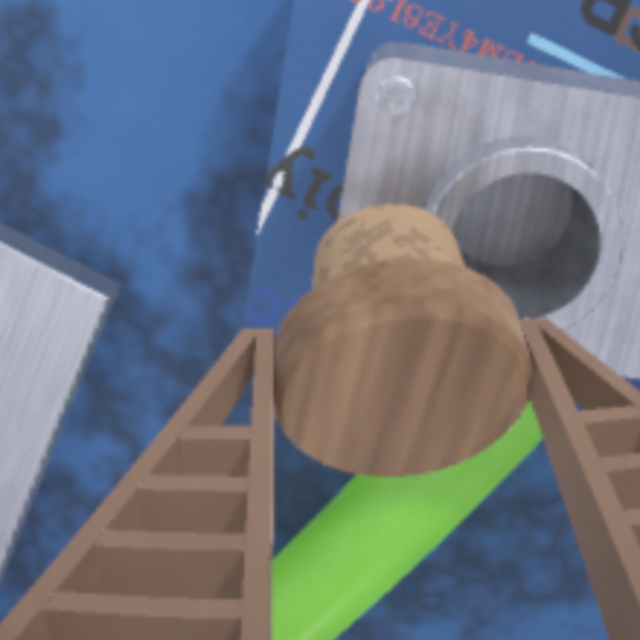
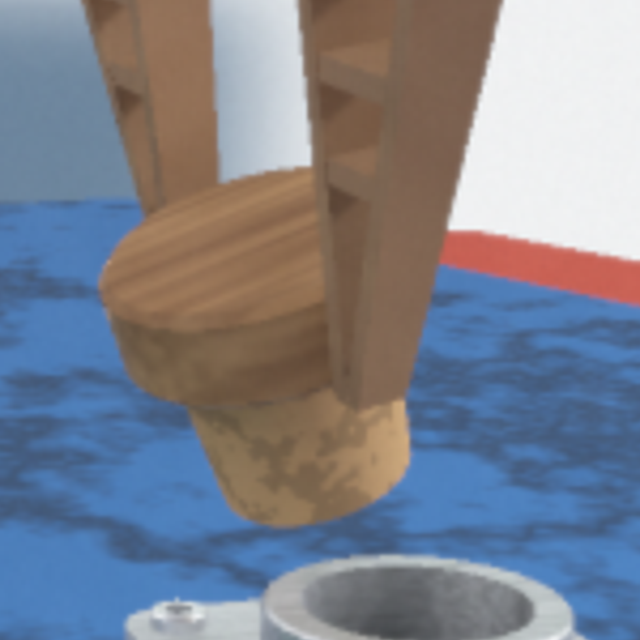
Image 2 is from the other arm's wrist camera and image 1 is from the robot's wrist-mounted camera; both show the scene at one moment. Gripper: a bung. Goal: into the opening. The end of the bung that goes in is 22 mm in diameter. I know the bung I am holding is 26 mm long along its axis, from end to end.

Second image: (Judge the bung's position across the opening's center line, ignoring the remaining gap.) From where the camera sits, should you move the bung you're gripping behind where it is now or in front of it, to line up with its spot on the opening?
In front

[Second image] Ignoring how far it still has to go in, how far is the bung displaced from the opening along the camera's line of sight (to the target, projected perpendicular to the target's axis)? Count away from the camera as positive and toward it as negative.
+17.2 mm

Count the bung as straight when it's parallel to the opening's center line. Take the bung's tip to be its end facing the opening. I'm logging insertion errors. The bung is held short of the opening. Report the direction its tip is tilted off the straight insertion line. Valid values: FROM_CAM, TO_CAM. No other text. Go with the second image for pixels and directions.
FROM_CAM

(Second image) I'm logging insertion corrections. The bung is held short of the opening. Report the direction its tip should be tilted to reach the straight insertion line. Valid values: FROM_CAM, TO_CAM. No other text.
TO_CAM

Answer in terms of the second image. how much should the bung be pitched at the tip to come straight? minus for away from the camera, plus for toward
+18.3°

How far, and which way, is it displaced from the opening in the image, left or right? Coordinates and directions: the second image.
10.8 mm left

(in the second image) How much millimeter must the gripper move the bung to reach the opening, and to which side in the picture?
10.8 mm to the right

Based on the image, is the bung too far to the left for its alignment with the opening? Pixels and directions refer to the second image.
Yes

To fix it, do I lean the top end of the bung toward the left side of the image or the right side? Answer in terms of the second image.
Right side

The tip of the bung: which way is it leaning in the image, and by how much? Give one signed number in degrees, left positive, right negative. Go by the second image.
-14.6°
